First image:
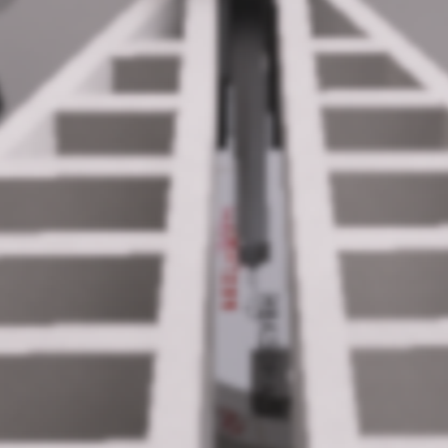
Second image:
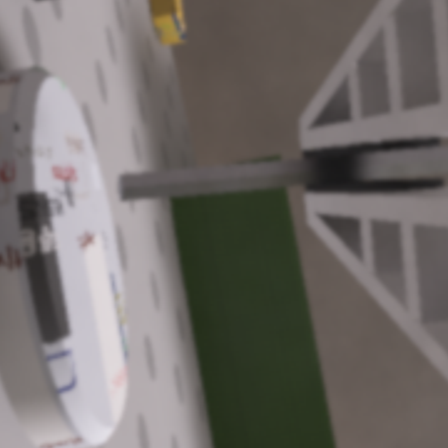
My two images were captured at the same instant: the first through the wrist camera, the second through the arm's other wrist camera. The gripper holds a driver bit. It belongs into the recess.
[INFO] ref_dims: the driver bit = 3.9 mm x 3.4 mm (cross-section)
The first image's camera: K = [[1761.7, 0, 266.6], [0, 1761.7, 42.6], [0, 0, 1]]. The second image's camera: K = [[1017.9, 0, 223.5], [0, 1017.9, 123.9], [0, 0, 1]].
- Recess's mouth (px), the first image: (251, 253)
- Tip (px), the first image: (252, 235)
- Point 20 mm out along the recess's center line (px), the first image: (228, 131)
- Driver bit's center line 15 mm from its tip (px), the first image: (249, 118)
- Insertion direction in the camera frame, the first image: [0.11, 0.69, 0.71]
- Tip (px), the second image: (118, 188)
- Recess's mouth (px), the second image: (69, 190)
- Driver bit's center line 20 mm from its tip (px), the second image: (275, 174)
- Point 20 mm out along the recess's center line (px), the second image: (222, 161)
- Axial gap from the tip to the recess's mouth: 6.9 mm
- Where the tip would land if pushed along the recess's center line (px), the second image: (65, 198)
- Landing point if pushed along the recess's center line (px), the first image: (259, 274)
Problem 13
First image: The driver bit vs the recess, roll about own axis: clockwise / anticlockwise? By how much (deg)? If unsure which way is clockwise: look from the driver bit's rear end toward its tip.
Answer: Can't tell exactly from this view: probably between 24° clockwise and 11° anticlockwise. A closer look or another angle would help.
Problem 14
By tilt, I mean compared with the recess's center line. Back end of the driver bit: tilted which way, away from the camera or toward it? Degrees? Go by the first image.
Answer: Away from the camera, 11°
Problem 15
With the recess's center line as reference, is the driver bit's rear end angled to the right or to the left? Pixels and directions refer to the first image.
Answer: Right
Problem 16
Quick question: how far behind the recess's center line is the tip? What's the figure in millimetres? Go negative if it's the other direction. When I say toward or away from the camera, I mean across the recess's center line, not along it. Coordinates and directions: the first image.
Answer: -3.0
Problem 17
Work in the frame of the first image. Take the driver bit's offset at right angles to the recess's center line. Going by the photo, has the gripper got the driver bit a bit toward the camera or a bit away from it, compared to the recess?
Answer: A bit toward the camera, 3.0 mm.
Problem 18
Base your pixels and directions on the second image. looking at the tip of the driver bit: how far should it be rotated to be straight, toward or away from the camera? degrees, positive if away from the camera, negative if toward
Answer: +12°
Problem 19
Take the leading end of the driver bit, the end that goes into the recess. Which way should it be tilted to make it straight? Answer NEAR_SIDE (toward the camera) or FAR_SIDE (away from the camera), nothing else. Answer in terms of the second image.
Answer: FAR_SIDE
